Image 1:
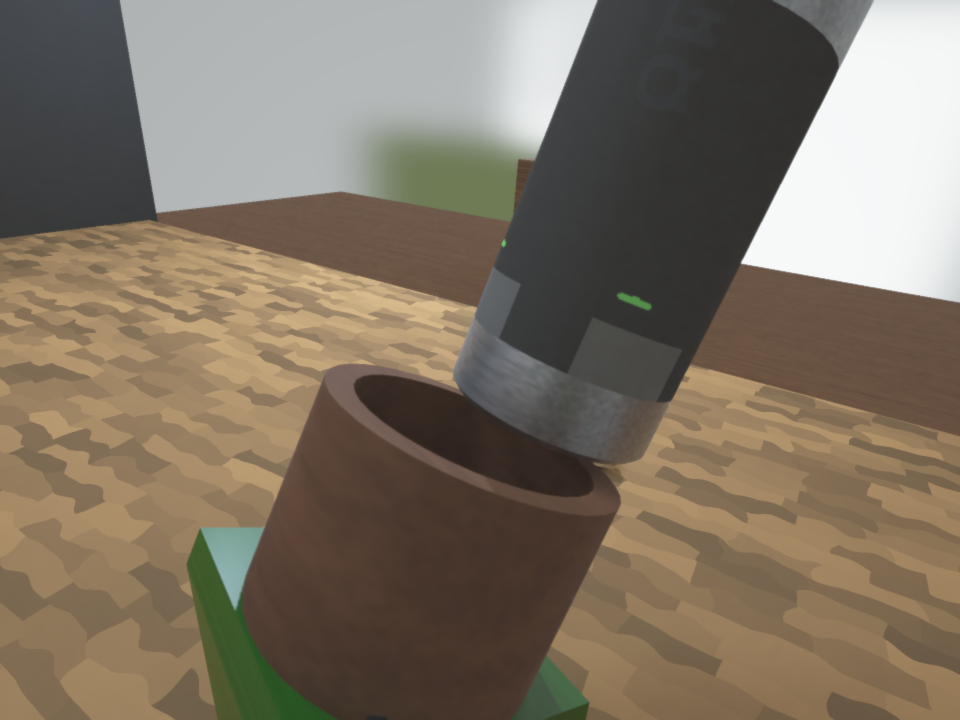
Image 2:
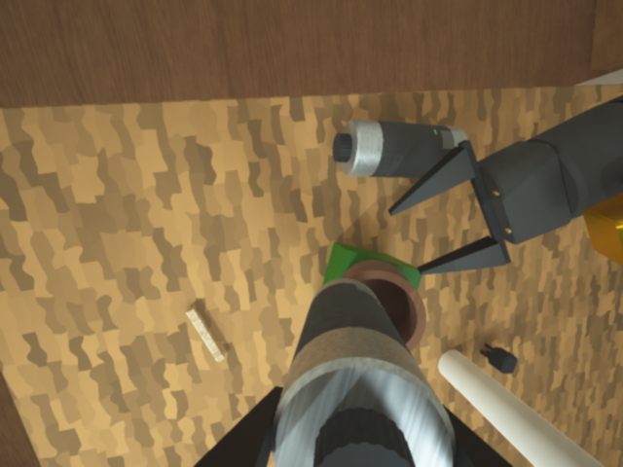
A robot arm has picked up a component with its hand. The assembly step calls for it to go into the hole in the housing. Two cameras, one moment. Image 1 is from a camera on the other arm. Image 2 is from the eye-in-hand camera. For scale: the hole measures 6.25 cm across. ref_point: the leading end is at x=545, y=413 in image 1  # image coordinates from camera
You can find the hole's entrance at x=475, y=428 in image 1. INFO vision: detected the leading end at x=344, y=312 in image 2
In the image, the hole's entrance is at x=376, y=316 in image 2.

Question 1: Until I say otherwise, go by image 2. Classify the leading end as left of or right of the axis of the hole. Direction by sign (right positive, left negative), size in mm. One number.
-25
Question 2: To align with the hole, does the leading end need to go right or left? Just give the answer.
Right
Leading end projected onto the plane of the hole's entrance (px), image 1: x=535, y=435
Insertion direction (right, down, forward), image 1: [-0.40, 0.91, 0.14]
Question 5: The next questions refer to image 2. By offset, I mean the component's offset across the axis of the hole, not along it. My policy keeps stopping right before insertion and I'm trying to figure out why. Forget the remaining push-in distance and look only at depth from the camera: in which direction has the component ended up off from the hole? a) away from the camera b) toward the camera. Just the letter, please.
b
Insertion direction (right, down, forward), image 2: [0.19, -0.06, 0.98]
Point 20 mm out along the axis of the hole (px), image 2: x=378, y=326
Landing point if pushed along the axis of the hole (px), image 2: x=345, y=309
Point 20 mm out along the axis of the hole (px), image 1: x=508, y=354
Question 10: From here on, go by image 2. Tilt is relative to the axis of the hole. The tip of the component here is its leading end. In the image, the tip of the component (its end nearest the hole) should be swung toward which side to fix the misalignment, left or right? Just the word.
right
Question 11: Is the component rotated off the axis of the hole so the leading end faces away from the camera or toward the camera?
Away
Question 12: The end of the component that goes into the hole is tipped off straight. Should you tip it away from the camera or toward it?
toward
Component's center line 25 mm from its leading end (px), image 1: x=582, y=330
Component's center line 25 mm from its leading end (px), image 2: x=346, y=324
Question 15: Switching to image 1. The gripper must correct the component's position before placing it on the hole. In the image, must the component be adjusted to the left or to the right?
To the left
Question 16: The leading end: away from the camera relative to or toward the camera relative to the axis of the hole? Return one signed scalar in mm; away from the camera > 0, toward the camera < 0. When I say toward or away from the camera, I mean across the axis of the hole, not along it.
21
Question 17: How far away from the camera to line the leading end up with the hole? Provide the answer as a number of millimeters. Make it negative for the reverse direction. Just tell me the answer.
-21
